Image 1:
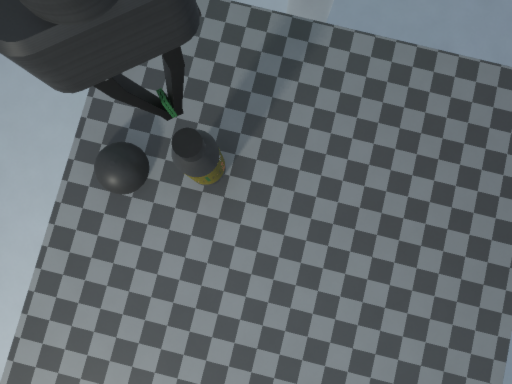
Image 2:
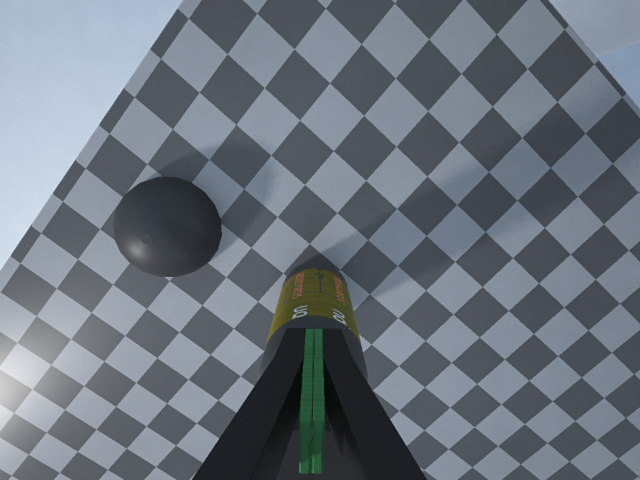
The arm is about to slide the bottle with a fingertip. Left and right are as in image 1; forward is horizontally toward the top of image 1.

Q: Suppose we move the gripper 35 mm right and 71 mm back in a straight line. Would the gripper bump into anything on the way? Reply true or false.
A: true
